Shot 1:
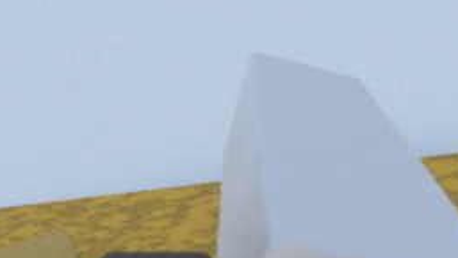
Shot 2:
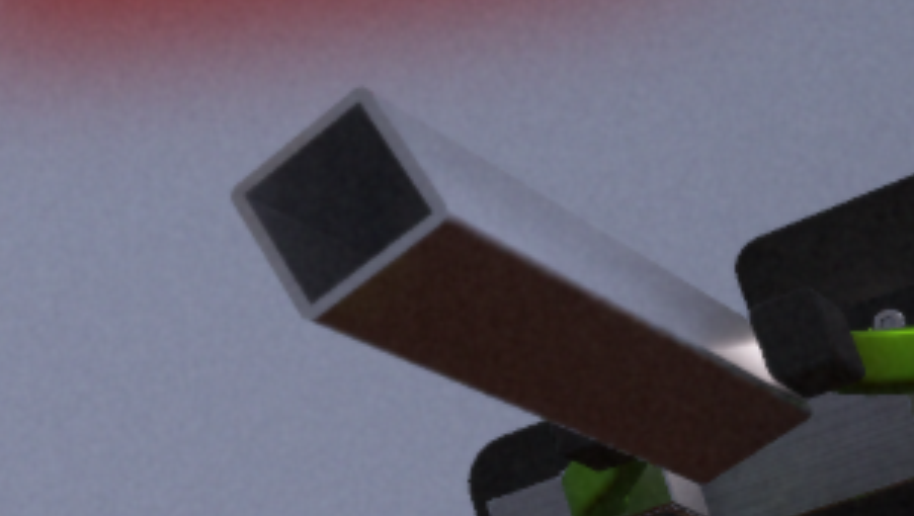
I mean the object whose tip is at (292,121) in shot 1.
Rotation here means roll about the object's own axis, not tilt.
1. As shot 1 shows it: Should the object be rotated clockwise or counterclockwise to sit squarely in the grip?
Counterclockwise
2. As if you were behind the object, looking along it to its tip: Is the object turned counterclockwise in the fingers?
No
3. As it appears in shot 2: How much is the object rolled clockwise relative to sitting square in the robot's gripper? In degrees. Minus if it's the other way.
-15
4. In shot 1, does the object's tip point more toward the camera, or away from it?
Away
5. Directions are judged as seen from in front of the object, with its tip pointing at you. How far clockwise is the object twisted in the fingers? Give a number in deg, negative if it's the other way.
-15
